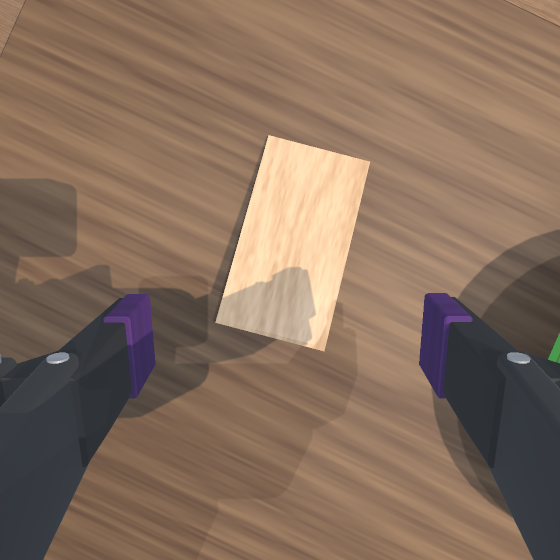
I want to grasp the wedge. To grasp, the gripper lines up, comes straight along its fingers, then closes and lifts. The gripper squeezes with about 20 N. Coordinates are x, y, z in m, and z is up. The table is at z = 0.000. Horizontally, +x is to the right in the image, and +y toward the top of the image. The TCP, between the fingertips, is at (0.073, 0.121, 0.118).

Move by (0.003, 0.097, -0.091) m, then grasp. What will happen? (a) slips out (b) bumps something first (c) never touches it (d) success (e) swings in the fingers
c

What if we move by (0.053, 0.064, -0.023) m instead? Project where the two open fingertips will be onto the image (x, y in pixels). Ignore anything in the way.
(313, 146) and (551, 145)

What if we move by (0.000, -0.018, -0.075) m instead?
(196, 347) and (377, 347)

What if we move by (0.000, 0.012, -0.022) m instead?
(169, 289) and (405, 288)
